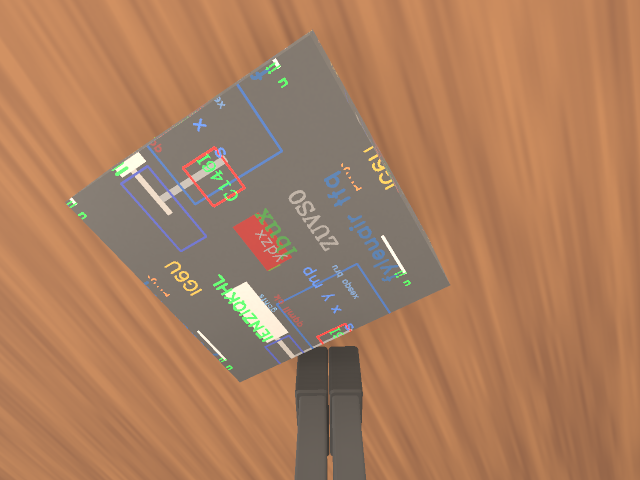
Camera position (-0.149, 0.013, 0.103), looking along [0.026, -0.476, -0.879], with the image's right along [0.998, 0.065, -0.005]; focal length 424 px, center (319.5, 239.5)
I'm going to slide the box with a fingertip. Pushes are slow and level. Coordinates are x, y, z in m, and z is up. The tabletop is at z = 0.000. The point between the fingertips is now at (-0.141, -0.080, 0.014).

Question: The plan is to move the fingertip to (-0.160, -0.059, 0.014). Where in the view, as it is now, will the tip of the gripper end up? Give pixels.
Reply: (260, 316)

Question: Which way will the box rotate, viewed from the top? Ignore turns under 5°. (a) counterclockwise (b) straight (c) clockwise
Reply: c

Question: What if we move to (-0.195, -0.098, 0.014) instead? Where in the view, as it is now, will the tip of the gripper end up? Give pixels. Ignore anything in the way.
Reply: (147, 411)

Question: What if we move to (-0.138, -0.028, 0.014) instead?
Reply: (357, 215)

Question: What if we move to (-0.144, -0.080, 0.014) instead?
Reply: (316, 378)

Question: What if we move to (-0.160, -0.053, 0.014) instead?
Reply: (263, 299)
